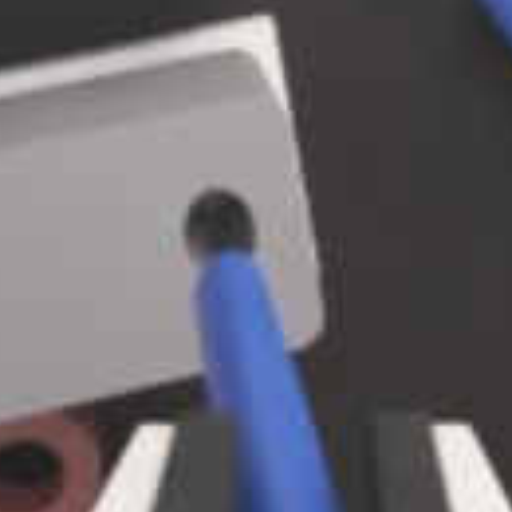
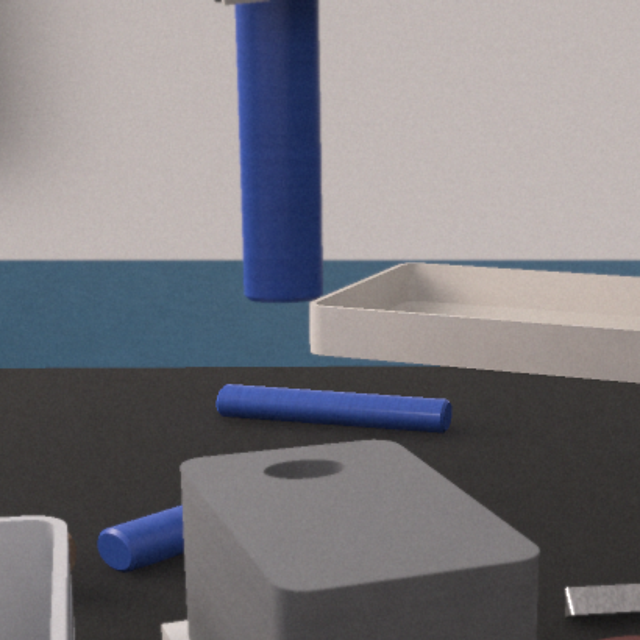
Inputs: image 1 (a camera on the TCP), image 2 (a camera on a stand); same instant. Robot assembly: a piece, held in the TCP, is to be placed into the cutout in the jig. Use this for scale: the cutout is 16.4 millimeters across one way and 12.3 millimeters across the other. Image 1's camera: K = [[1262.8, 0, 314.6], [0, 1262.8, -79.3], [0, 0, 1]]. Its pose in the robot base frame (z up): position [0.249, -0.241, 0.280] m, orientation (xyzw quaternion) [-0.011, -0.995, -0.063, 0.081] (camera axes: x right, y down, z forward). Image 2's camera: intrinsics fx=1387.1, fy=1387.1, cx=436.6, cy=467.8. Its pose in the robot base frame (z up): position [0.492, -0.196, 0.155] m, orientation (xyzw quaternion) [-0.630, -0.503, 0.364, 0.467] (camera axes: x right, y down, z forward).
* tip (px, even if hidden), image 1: (230, 299)
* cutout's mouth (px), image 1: (220, 233)
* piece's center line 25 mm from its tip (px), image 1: (250, 382)
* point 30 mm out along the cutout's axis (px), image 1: (238, 308)
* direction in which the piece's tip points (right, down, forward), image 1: [-0.17, -0.12, 0.98]
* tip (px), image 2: (284, 298)
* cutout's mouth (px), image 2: (304, 469)
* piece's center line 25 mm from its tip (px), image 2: (280, 163)
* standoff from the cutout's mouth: 34.4 mm
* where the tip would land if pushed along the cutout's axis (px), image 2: (288, 472)
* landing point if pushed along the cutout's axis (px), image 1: (210, 215)
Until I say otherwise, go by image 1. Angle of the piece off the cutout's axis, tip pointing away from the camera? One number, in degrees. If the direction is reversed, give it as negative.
0
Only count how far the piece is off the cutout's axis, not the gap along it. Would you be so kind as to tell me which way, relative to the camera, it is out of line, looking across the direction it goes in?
Toward the camera
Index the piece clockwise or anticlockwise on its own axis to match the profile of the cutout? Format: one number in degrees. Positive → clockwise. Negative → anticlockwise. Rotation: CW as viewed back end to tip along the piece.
-11
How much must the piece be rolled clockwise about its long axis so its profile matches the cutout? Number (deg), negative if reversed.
-11
